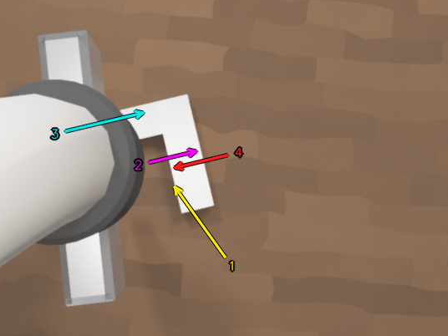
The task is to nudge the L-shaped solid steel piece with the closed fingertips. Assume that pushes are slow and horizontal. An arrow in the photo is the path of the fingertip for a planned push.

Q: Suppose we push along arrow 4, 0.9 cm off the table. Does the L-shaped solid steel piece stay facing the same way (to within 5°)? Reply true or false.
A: false
